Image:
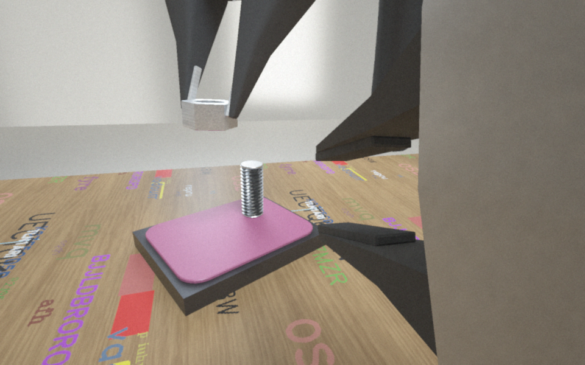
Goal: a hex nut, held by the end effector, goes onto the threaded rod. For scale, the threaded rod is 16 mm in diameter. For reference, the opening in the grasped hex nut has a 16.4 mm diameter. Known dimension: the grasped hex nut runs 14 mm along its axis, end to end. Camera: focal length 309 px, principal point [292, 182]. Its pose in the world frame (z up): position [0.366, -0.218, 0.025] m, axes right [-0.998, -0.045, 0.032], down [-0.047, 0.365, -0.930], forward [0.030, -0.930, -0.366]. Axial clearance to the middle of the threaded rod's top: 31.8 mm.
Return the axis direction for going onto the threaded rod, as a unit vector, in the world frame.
[0.00, 0.00, -1.00]
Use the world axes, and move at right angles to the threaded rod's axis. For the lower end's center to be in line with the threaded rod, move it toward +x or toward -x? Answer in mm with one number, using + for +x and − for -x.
-17.1
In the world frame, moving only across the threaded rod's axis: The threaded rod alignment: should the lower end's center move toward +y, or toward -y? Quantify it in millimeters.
33.0 mm -y
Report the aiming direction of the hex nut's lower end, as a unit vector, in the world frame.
[0.02, 0.04, -1.00]
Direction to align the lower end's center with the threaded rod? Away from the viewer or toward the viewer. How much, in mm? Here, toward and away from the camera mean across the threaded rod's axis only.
28.2 mm away
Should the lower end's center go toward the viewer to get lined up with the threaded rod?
No
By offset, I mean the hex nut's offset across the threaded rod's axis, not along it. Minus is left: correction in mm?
24.2 mm
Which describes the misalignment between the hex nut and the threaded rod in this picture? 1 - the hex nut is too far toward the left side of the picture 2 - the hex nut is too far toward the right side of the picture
1
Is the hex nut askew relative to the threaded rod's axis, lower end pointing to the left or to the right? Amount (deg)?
2° left
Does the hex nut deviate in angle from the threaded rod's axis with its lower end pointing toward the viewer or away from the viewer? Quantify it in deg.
2° toward
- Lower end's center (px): [210, 126]
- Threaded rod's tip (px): [251, 163]
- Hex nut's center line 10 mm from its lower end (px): [210, 108]
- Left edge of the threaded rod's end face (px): [241, 164]
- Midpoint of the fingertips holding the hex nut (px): [208, 114]
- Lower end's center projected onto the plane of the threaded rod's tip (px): [214, 179]
